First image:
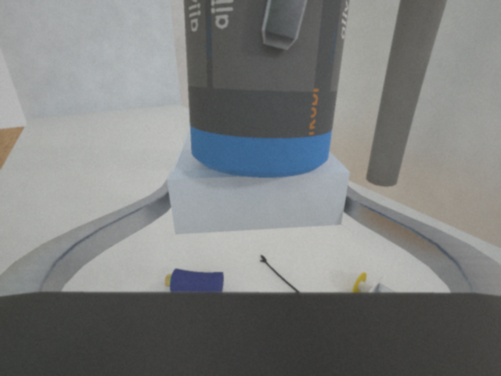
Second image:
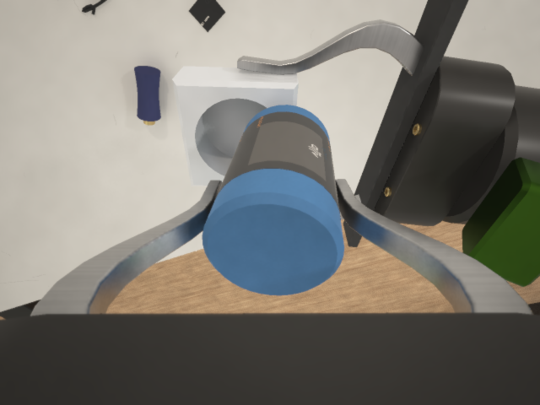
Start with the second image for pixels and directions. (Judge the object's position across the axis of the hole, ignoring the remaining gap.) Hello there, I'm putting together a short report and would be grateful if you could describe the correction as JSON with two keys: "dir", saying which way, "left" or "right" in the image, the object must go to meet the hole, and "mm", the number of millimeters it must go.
{"dir": "left", "mm": 20.4}
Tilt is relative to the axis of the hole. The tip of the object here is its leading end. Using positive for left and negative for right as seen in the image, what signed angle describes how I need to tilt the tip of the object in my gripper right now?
5°
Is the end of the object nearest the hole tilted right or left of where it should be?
right
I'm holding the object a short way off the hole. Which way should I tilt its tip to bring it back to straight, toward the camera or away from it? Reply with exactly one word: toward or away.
toward
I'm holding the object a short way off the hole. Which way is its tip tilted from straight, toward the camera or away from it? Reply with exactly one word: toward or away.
away
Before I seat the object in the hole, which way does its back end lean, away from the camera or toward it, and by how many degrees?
Toward the camera, by 2 degrees.
